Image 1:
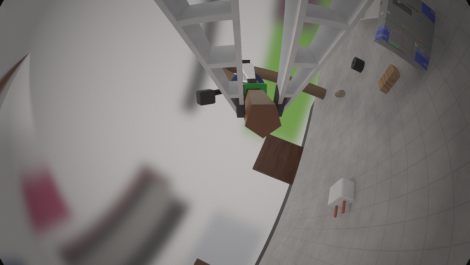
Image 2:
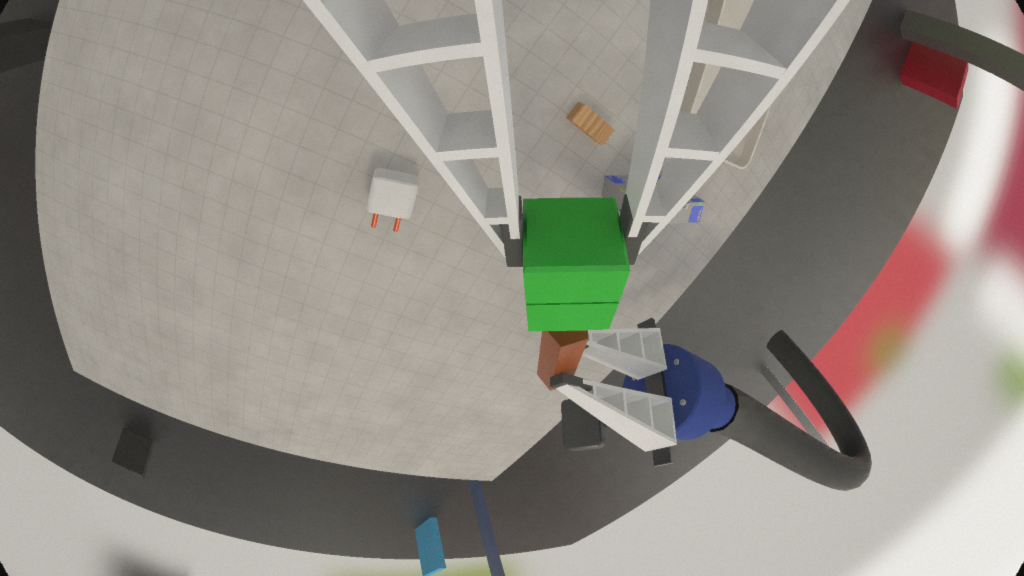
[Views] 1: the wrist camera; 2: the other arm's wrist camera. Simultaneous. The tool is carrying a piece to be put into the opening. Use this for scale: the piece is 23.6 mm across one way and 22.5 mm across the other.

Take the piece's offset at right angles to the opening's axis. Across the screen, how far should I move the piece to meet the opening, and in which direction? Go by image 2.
1.9 mm to the left

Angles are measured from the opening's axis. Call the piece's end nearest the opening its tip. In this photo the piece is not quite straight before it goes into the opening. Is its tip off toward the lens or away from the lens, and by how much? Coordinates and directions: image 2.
Away from the lens, 3°

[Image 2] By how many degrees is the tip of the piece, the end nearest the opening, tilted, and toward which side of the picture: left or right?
3° to the right

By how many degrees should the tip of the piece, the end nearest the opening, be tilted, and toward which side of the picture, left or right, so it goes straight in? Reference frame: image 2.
3° to the left
